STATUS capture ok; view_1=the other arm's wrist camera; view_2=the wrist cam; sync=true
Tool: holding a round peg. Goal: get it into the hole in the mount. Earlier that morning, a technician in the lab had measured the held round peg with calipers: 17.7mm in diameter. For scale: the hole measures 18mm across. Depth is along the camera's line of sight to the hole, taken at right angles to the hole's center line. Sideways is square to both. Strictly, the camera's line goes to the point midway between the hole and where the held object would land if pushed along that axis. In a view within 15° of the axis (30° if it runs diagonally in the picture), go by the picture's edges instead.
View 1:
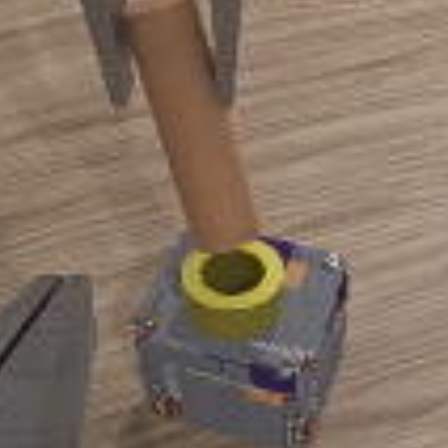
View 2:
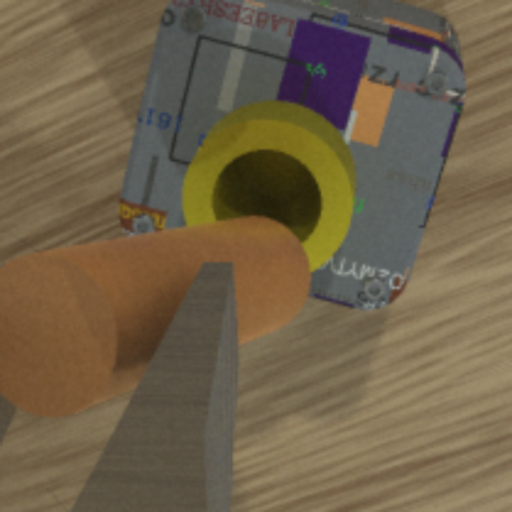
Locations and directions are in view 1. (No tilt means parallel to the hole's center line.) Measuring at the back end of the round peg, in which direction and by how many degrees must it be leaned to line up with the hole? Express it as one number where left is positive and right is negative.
-12°

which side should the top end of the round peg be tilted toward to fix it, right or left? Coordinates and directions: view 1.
right

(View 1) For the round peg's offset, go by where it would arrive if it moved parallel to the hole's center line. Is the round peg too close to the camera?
Yes.

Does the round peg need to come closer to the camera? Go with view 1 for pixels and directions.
No.

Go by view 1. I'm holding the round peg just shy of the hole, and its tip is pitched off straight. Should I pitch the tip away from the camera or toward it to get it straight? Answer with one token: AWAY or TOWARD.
AWAY

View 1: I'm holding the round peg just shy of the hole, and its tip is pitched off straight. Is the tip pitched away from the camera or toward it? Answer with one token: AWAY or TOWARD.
TOWARD
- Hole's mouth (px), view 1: (232, 271)
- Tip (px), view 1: (227, 236)
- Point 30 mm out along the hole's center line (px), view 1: (227, 186)
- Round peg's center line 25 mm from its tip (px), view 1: (200, 147)
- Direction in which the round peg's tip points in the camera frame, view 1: [0.24, 0.82, 0.52]
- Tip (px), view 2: (255, 274)
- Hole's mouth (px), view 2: (266, 202)
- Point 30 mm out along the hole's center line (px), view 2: (243, 269)
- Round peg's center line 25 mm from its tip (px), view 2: (186, 294)
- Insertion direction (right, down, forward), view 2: [0.00, -0.40, 0.92]
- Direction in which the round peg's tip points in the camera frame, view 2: [0.24, -0.14, 0.96]
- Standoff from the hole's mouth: 18 mm
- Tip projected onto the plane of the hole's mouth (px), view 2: (268, 234)
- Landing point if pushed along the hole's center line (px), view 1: (230, 286)

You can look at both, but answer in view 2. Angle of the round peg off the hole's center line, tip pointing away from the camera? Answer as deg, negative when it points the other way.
9
